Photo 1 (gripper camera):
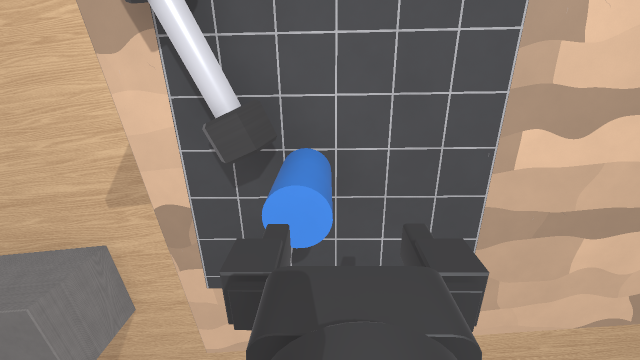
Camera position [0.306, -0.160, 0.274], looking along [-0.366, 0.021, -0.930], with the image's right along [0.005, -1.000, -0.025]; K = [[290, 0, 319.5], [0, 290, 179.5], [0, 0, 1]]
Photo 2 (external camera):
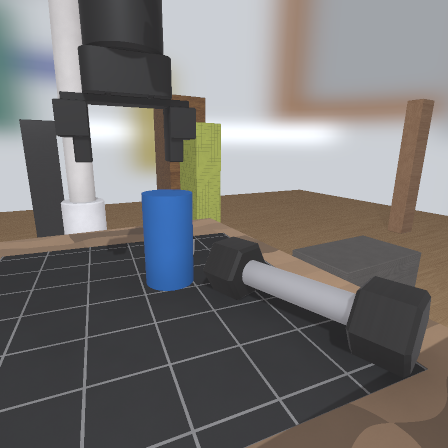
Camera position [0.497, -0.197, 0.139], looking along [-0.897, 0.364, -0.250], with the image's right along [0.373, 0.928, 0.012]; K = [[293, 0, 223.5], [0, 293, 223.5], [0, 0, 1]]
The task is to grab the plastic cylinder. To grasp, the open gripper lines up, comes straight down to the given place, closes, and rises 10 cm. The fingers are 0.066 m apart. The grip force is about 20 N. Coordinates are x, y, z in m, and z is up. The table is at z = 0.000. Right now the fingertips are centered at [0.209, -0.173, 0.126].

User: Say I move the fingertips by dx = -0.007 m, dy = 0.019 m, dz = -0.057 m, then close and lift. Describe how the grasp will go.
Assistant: A finger hits the plastic cylinder on the way in.

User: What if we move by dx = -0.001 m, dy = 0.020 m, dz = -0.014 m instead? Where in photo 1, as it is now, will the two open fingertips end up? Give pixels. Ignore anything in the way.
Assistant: [263, 228] and [365, 228]

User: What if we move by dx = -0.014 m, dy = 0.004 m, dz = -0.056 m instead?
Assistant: [294, 216] and [377, 215]

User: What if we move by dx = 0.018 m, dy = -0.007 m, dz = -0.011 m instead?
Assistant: [302, 205] and [410, 204]

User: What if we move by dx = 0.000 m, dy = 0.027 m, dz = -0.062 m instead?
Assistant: [266, 196] and [348, 196]
